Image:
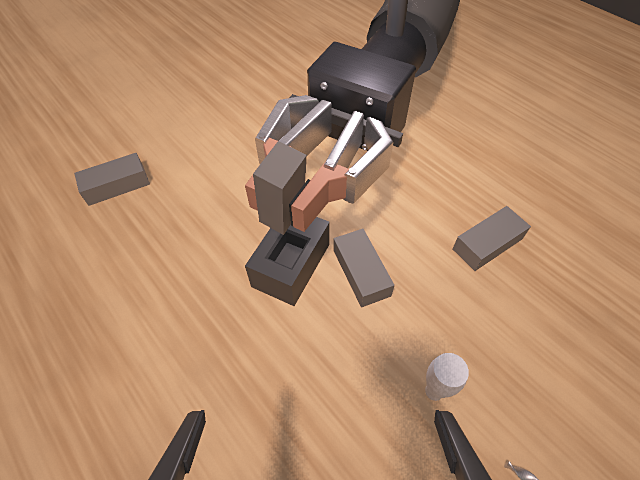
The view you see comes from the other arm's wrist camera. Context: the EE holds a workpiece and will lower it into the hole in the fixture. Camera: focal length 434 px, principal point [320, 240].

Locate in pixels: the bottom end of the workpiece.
[281, 213]

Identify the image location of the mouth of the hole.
[288, 248]

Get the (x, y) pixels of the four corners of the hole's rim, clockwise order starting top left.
[285, 230], [307, 239], [291, 267], [267, 257]

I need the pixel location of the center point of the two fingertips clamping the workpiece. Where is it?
[274, 208]

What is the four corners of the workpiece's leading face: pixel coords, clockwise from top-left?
[280, 192], [303, 205], [283, 235], [259, 221]

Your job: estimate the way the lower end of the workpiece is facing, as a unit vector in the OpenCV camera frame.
[-0.06, 0.42, 0.90]

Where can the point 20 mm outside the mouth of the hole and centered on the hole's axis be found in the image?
[285, 232]

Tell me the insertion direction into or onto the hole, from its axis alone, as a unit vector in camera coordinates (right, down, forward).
[0.01, 0.56, 0.83]

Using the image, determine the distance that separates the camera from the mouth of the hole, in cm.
31.5 cm

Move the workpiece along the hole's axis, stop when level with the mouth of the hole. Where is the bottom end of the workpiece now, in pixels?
[286, 249]

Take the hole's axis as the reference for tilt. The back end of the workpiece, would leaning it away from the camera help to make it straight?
Yes

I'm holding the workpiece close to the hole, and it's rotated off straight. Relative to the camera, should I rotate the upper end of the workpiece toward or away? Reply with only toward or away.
away

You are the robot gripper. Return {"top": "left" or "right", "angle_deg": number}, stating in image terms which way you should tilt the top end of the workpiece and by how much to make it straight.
{"top": "left", "angle_deg": 3}

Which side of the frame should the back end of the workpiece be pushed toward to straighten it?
Left

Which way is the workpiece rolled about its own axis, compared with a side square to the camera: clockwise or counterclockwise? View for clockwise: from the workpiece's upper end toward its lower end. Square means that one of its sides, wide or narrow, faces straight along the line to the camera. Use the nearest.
Clockwise

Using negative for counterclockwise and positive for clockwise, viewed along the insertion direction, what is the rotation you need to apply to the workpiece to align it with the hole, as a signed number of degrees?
-3°
